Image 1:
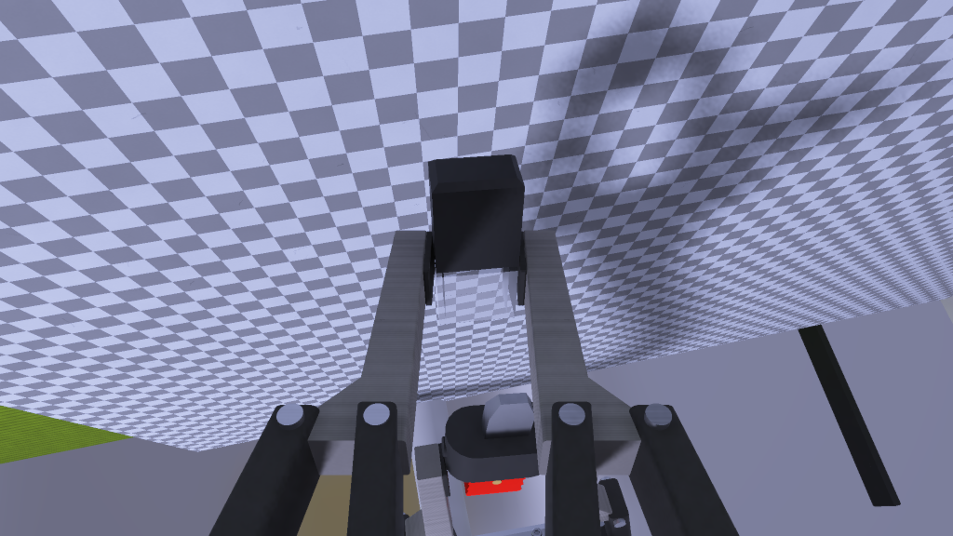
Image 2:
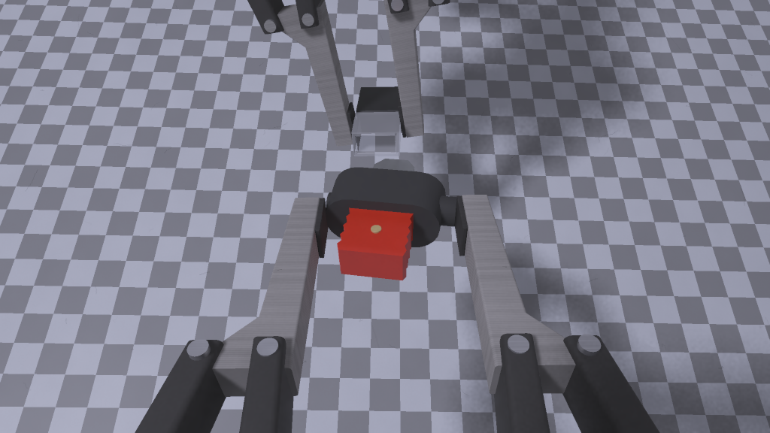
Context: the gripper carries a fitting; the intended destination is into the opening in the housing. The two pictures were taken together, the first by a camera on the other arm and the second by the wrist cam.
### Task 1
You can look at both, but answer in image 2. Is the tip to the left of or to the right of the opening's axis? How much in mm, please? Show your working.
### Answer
Tip at [396, 163], opening at [376, 144]
Gap along the axis ≈ 29.9 mm
Pushed straight in, it lands at [399, 121]
Its miss has a component of 21.0 px to the right
Scale that way ≈ 2.42 px/mm
Offset = 21.0 / 2.42 = 8.7 mm
So: Right, 8.7 mm
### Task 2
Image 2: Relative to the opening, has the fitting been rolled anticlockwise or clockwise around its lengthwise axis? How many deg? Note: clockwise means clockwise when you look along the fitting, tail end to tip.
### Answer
Clockwise, 1°
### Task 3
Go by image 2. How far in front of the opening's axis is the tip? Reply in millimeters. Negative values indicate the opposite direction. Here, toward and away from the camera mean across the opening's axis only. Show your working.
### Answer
Image 2: tip at [396, 163], opening at [376, 144]
Image 1: tip at [513, 398], opening at [474, 305]
Let g be the gap along the axis, d the offset away from image 2's camera, and s the offset to the right in image 2
s ≈ 8.7 mm
In image 2 it looks 5.6 mm out along the axis: 0.54 g + 0.84 d - 0.03 s = 5.6
In image 1 it looks 27.0 mm out along the axis: 0.67 g - 0.72 d - 0.19 s = 27.0
Solving: g = 29.7 mm, d = -12.1 mm
So: +12.1
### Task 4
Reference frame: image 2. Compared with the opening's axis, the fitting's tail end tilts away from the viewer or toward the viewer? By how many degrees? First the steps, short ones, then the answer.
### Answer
If it were straight, the fitting would be seen about 34° from end-on
It's seen about 36° from end-on
Its tail end leans 36 - 34 = 2° away from the viewer, so its tip points toward the viewer
So: Away, 2°
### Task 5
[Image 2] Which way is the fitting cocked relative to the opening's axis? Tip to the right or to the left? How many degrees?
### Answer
Right, 6°
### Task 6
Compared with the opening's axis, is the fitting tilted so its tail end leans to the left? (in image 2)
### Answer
Yes
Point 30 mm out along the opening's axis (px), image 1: [474, 371]
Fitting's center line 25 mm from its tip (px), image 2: [385, 207]
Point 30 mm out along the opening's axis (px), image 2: [370, 187]
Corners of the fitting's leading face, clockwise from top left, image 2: [385, 158], [408, 160], [408, 168], [385, 166]
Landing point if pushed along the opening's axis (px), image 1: [519, 333]
